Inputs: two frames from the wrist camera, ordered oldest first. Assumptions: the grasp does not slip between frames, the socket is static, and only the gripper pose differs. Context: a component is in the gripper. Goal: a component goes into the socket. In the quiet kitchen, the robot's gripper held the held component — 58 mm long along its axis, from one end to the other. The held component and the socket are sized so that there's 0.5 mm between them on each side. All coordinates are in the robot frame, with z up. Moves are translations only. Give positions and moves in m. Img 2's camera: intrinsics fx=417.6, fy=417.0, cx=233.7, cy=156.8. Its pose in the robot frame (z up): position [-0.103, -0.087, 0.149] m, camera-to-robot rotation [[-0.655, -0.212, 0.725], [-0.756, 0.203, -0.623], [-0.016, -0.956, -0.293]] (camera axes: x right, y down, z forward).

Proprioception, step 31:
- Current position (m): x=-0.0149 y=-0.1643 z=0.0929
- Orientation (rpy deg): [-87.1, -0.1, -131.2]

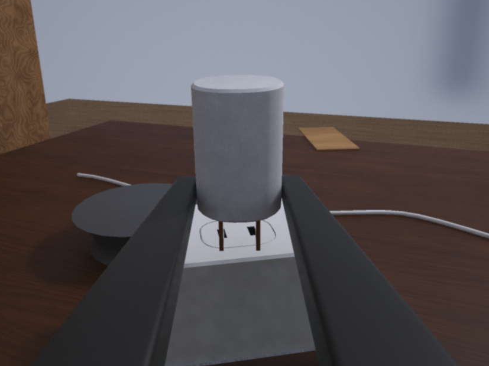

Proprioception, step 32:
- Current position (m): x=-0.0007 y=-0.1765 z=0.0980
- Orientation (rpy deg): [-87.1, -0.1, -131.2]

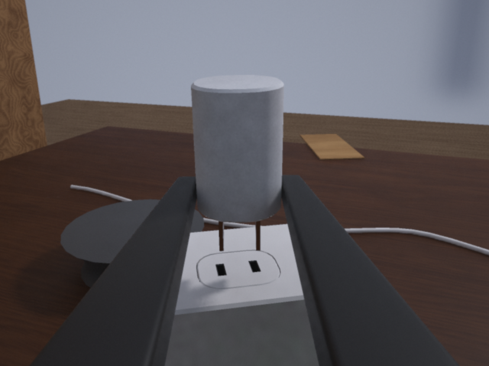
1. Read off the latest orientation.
[-87.1, -0.1, -131.2]
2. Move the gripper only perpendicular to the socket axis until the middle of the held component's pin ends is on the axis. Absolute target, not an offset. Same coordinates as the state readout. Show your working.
Now at x=-0.0007 y=-0.1765 z=0.0980
Move by x=0.0041 y=-0.0025 z=0.0000
x: -0.0007 + 0.0041 = 0.0034
y: -0.1765 - 0.0025 = -0.1790
z: 0.0980 + 0.0000 = 0.0980
Final answer: x=0.0034 y=-0.1790 z=0.0980
